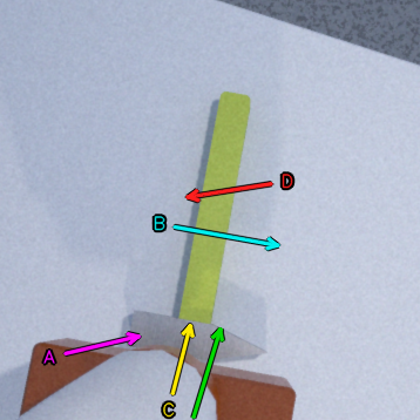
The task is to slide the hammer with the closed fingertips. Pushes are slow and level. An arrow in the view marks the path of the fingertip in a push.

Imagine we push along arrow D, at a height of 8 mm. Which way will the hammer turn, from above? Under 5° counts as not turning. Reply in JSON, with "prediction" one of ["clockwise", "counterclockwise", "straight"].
{"prediction": "counterclockwise"}

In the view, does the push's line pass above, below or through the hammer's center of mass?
Above it

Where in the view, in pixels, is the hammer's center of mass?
(190, 323)

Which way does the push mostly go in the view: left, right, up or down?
left
